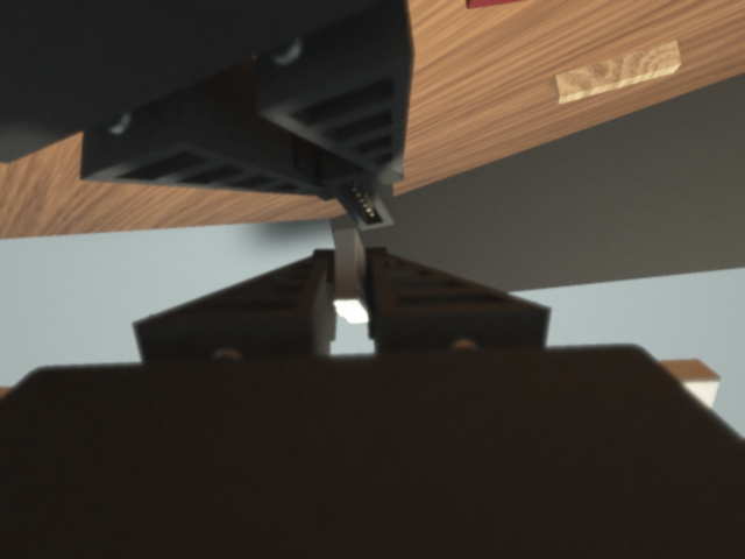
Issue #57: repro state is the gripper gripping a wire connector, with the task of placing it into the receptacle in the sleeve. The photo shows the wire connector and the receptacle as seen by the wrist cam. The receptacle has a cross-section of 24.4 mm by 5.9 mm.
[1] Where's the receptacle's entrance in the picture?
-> (362, 205)

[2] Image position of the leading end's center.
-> (352, 245)

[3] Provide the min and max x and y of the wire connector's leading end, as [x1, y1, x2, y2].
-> [334, 227, 368, 259]

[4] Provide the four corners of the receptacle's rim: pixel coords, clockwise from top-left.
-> (335, 185), (356, 180), (384, 222), (366, 225)

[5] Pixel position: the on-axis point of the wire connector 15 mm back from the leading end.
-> (353, 297)

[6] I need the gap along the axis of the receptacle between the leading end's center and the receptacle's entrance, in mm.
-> 10 mm

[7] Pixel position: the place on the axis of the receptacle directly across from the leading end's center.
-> (363, 238)

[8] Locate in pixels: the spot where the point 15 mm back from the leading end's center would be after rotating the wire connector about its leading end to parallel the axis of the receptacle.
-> (354, 296)

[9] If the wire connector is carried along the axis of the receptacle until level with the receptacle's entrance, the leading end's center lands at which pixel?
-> (351, 212)

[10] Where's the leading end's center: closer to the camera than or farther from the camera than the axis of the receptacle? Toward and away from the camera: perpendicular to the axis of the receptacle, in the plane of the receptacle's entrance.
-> Farther

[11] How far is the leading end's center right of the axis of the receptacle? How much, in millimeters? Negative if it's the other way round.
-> -3

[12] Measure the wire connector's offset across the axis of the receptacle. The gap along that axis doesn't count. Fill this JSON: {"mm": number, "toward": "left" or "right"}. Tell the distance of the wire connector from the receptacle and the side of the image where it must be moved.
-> {"mm": 3, "toward": "right"}

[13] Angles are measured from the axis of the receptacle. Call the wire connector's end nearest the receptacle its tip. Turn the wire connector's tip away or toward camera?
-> away

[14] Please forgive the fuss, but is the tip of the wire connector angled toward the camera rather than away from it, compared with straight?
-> Yes

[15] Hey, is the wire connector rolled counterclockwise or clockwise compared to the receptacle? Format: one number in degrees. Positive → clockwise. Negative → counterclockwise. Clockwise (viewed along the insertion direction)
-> 11

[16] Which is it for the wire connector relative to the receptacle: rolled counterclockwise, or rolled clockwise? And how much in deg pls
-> Clockwise, 11 deg

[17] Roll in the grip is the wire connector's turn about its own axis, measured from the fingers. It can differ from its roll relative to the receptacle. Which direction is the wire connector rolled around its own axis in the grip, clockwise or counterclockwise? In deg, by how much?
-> Counterclockwise, 8 deg

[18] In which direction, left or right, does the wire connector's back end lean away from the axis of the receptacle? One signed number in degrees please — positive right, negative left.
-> -1
